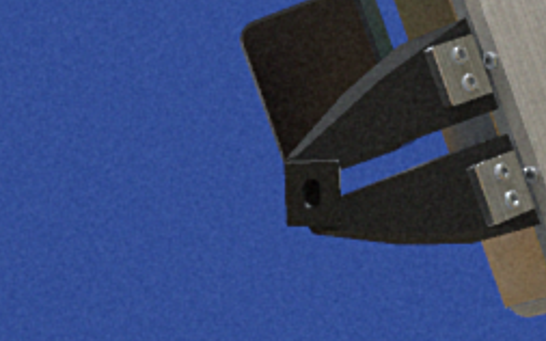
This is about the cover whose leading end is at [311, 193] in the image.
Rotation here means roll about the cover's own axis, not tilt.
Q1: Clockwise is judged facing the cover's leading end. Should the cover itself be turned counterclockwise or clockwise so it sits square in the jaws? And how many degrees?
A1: 18° counterclockwise
